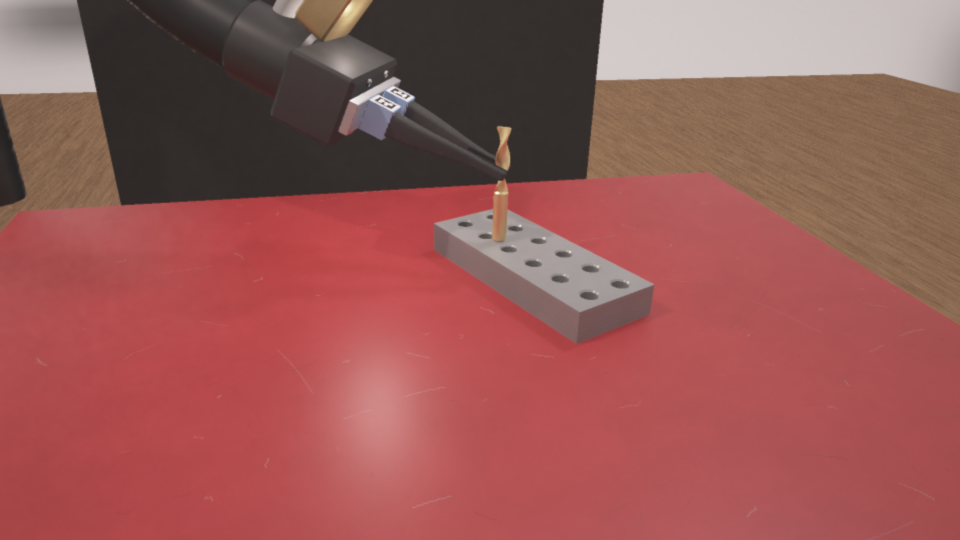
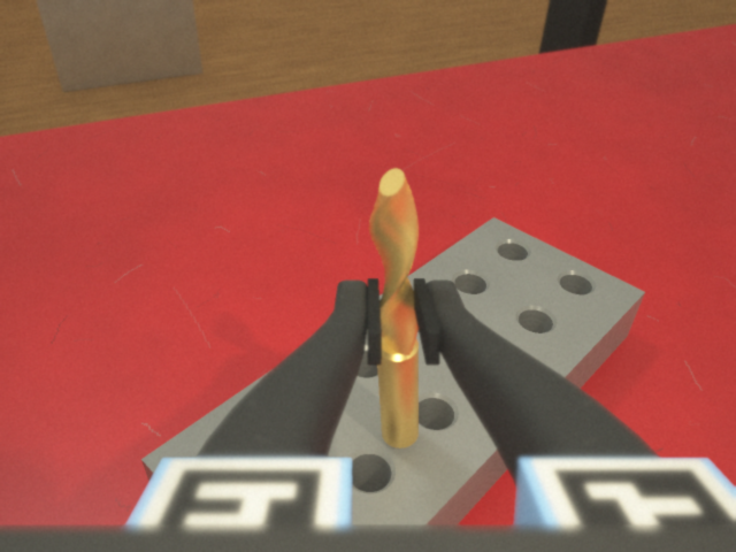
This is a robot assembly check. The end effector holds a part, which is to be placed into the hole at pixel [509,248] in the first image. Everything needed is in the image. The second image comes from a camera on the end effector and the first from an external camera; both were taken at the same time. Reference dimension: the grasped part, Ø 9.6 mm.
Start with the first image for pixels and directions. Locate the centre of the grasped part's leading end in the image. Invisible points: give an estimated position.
(498, 240)
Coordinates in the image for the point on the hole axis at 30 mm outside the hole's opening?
(511, 206)
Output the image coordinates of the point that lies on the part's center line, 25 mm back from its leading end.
(500, 204)
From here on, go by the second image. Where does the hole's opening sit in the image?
(434, 411)
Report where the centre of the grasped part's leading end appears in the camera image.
(400, 434)
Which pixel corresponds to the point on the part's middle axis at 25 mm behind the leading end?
(398, 369)
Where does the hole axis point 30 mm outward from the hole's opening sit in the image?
(446, 331)
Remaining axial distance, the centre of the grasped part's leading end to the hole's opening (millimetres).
1 mm
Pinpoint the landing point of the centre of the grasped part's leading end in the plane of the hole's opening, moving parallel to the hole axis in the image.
(399, 437)
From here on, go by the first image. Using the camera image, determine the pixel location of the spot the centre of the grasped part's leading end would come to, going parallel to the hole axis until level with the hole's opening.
(498, 241)
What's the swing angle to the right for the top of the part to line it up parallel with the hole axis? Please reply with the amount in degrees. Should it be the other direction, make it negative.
0
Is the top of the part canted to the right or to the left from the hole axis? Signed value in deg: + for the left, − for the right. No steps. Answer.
0
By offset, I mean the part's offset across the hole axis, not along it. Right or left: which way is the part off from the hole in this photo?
It's off to the left.
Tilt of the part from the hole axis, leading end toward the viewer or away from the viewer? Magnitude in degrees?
5° toward
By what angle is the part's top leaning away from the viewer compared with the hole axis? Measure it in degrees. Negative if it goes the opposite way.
5
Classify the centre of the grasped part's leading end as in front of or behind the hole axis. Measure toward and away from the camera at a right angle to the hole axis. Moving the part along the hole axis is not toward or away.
Behind
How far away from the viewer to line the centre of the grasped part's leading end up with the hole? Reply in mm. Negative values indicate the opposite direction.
-11
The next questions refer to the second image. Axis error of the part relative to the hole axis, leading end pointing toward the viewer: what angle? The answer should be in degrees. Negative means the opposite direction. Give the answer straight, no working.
-1
